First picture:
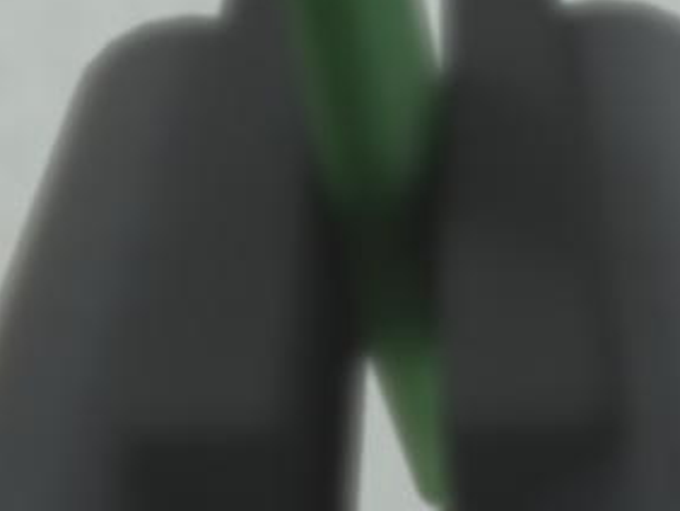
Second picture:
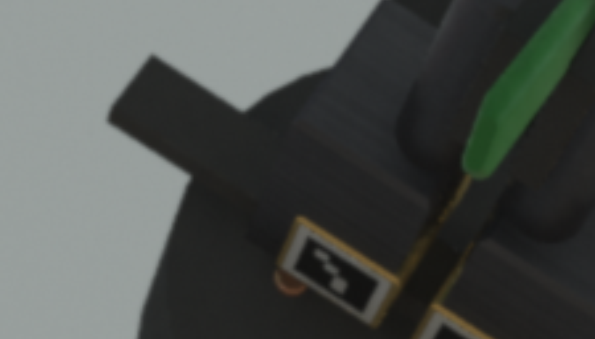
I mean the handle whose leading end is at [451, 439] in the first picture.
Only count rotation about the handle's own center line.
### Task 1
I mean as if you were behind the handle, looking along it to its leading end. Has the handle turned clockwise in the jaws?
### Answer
yes

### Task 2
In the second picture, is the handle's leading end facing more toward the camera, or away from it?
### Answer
toward
